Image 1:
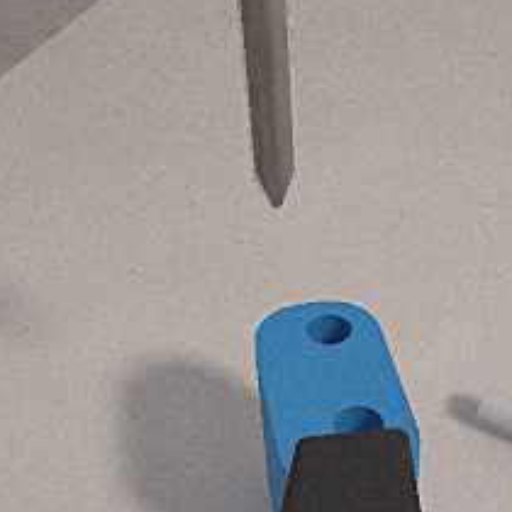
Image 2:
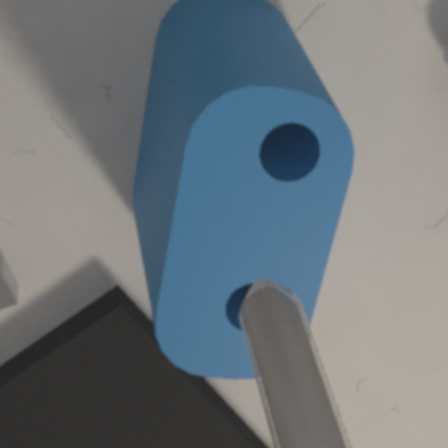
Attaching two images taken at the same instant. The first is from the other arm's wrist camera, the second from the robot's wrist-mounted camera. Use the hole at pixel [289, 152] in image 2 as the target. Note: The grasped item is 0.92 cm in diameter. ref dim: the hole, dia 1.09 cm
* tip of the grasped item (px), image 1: (277, 207)
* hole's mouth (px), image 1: (329, 329)
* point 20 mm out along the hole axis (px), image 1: (327, 261)
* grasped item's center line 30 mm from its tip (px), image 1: (267, 69)
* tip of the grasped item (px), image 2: (261, 283)
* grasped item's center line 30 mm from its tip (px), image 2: (300, 406)
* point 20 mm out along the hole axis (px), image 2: (313, 204)
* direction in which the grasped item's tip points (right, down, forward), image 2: [-0.22, -0.66, 0.72]
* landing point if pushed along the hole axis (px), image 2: (223, 170)
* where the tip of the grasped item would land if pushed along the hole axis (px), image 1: (287, 350)

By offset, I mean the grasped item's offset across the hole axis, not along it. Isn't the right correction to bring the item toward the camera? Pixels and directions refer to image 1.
No
